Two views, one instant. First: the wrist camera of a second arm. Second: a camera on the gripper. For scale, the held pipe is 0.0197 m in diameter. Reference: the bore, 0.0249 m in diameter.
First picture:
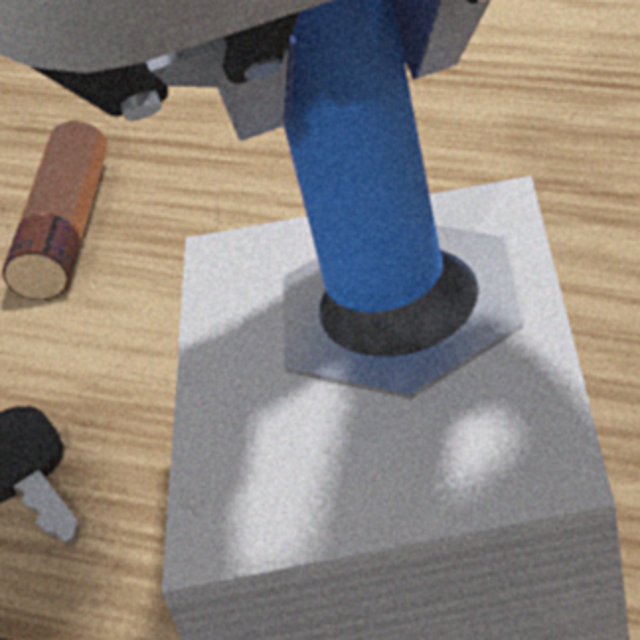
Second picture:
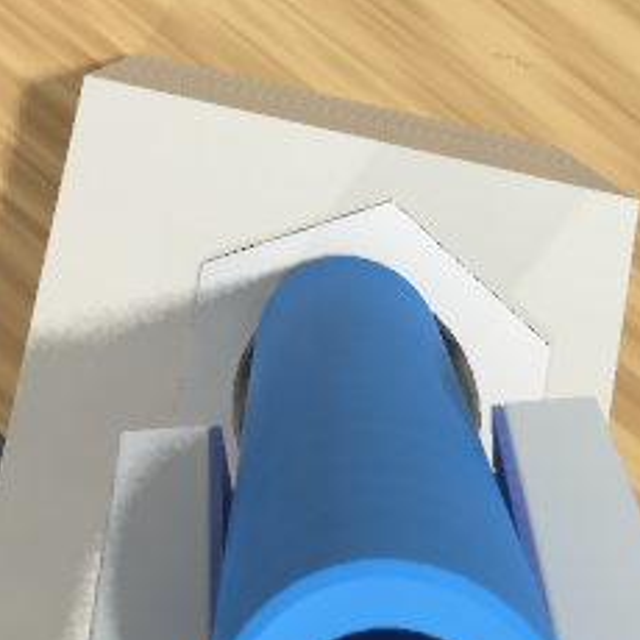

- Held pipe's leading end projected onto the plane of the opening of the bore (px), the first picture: (384, 278)
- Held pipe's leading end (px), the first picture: (383, 270)

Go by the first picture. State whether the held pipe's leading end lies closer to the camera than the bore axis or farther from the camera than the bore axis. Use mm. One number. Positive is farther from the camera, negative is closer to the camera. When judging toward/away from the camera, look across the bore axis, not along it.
6

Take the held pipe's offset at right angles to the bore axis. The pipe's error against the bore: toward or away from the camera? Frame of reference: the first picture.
Away
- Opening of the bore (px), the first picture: (398, 299)
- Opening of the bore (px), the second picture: (355, 411)
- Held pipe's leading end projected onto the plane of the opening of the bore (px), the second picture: (347, 350)
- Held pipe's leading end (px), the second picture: (348, 354)
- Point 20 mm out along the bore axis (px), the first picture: (377, 202)
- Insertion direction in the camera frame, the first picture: [0.11, 0.80, 0.59]
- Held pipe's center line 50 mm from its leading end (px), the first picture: (325, 9)
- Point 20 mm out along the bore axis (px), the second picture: (363, 482)
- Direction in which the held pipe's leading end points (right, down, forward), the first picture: [0.11, 0.80, 0.59]

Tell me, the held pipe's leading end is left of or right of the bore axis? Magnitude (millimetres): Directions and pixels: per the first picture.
Left, 1 mm
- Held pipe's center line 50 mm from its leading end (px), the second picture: (371, 559)

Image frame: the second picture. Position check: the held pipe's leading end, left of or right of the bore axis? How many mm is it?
0 mm
